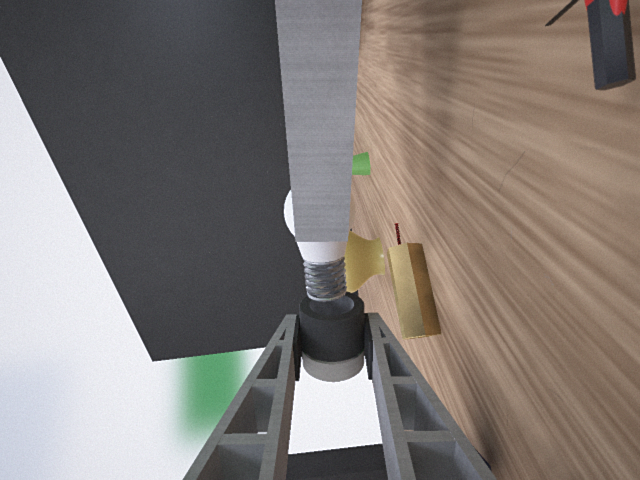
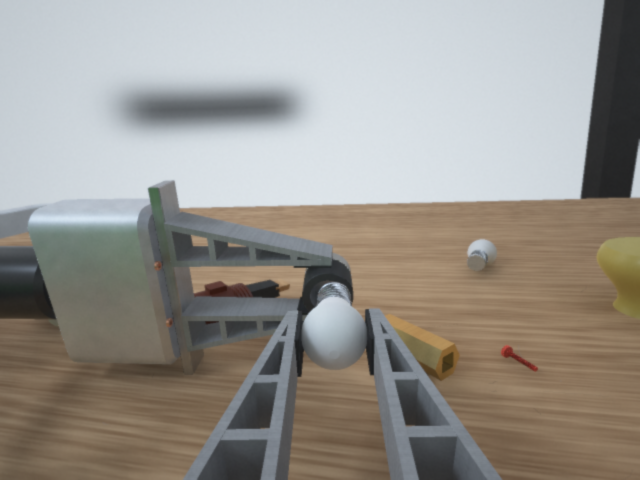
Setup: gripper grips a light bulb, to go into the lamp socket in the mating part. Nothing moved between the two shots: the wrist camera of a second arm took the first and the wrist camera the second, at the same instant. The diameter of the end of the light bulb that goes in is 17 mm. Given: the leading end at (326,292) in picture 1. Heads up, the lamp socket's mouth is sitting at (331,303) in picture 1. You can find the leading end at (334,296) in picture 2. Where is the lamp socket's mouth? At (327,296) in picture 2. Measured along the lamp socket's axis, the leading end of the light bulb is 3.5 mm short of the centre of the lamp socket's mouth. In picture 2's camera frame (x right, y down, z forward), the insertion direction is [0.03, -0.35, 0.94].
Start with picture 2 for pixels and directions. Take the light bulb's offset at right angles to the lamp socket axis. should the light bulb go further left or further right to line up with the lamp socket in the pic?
further left
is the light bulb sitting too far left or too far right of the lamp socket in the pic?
too far right
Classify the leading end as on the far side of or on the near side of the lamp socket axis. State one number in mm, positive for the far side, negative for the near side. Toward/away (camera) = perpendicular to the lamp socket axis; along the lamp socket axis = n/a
-1.9
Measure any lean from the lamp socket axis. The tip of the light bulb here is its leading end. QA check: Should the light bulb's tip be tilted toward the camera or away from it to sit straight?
The tip should be tilted 3° toward the camera.
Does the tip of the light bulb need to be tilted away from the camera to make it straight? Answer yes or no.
no
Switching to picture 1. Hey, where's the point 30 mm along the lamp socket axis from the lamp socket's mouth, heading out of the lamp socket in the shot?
(329,233)
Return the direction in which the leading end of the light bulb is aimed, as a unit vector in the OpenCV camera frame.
[0.08, 0.94, 0.32]
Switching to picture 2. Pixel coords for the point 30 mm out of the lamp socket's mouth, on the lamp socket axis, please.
(327,330)
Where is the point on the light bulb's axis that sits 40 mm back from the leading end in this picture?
(334,342)
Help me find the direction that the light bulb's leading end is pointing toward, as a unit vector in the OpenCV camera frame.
[0.04, -0.30, 0.95]
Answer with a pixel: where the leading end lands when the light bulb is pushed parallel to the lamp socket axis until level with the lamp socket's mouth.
(334,293)
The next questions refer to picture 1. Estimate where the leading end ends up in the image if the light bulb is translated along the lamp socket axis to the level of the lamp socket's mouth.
(327,300)
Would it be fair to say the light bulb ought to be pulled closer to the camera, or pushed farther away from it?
pulled
